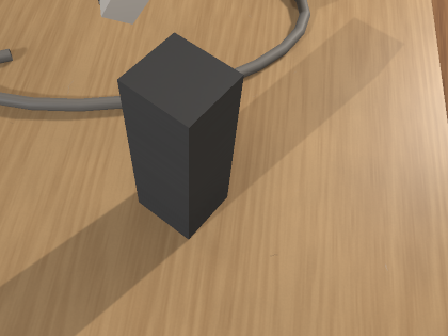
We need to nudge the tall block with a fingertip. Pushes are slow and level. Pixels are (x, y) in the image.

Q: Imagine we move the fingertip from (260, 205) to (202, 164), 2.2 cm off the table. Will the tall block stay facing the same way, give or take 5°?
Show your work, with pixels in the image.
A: In the image, it goes mostly left.
The center of mass is at (182, 149). Projected to the push's height, it's at (182, 173).
The push's line passes above the center of mass.
Pushing left, above the center of mass, turns it counterclockwise.
Answer: No
